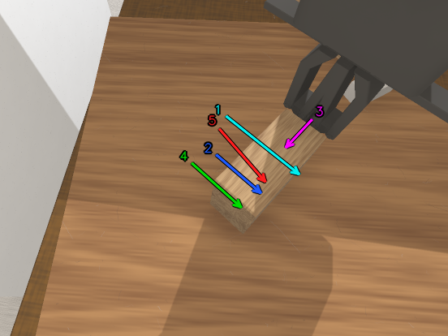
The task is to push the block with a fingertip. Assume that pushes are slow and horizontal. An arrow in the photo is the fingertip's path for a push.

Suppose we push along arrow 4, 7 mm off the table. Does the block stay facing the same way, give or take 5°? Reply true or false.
false
